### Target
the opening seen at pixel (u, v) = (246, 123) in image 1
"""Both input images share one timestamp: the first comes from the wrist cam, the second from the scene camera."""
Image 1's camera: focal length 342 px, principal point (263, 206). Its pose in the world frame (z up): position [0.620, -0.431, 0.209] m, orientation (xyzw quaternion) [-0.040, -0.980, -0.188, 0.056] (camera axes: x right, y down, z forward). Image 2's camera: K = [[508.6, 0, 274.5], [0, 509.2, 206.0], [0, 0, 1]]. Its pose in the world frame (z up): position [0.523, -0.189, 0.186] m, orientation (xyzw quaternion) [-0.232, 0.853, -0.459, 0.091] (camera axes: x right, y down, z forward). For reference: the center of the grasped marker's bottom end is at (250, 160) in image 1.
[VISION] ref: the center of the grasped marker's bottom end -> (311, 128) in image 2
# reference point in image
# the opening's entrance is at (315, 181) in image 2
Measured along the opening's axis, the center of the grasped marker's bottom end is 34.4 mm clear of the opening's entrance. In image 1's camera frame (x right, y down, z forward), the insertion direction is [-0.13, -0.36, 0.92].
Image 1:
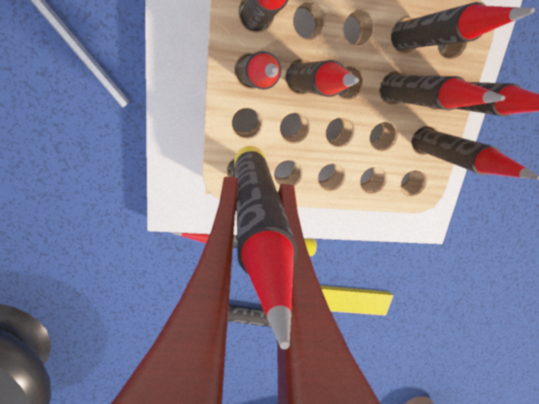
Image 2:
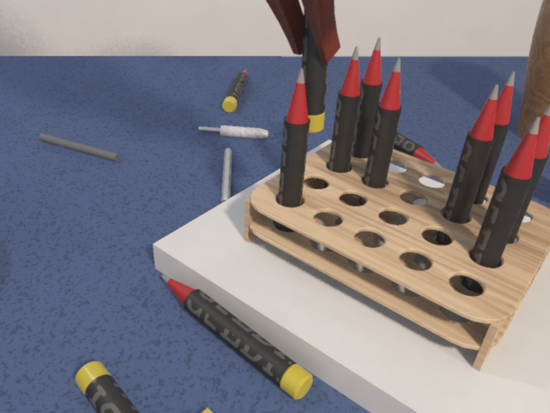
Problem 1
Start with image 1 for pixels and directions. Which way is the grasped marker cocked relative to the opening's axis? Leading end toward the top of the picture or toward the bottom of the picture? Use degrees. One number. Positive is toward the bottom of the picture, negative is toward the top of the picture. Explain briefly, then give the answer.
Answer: Leading end at (250, 160)
50 mm back along its center line: (259, 211)
If it were straight, that would be at (267, 207)
The difference has a component of 4.0 px toward the bottom of the picture
At about 3.63 px/mm, that's 4.0 / 3.63 = 1.1 mm
Its back end leans asin(1.1 / 50) = 1° that way, so its leading end points toward the top of the picture
So: -1
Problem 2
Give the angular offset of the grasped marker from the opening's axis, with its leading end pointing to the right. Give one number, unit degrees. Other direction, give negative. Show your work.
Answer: Leading end at (250, 160)
50 mm back along its center line: (259, 211)
If it were straight, that would be at (267, 207)
The difference has a component of 7.8 px to the left
At about 3.89 px/mm, that's 7.8 / 3.89 = 2.0 mm
Its back end leans asin(2.0 / 50) = 2° that way, so its leading end points to the right
So: 2
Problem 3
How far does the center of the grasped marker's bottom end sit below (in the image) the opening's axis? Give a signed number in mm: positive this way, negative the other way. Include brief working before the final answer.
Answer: Leading end at (250, 160), opening at (246, 123)
Gap along the axis ≈ 34.4 mm
Pushed straight in, it lands at (243, 143)
Its miss has a component of 19.9 px toward the bottom of the picture
Scale that way ≈ 2.11 px/mm
Offset = 19.9 / 2.11 = 9.4 mm
So: 9.4
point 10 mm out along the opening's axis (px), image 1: (248, 126)
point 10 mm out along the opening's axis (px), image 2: (317, 165)
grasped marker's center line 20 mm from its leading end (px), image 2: (313, 89)
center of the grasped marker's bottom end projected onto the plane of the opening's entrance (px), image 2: (304, 188)
